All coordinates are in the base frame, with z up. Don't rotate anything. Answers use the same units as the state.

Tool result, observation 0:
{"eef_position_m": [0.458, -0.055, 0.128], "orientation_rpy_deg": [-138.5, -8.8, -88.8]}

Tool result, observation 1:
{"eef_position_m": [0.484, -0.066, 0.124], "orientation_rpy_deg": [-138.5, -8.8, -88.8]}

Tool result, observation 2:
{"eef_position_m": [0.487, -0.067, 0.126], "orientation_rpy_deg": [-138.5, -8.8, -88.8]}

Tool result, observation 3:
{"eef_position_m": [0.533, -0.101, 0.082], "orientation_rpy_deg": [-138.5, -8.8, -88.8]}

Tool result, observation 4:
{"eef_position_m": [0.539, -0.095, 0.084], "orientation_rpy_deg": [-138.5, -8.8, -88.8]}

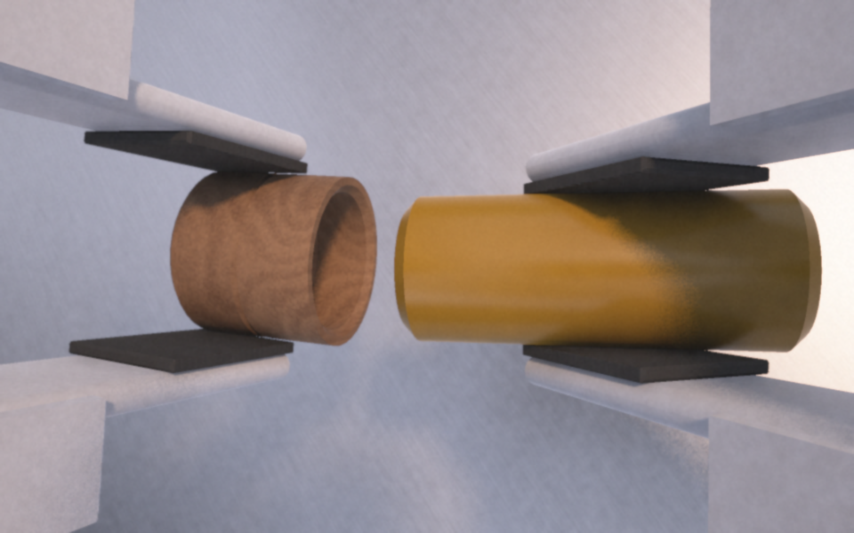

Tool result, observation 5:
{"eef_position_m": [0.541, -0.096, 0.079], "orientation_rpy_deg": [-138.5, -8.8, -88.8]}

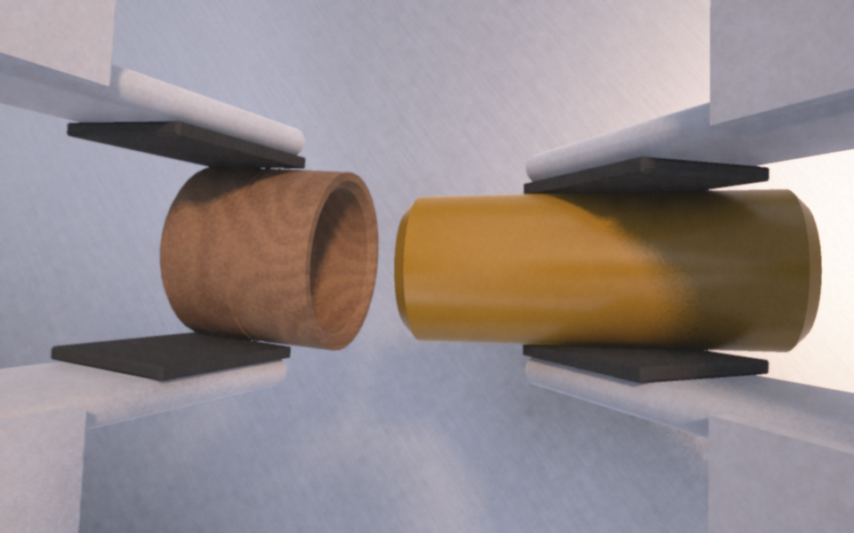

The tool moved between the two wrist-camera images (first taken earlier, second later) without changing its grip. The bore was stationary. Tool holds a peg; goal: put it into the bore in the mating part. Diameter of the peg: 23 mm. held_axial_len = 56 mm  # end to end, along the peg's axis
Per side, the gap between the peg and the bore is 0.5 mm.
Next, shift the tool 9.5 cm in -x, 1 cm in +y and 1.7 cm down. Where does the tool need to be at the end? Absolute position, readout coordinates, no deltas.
[0.446, -0.086, 0.062]
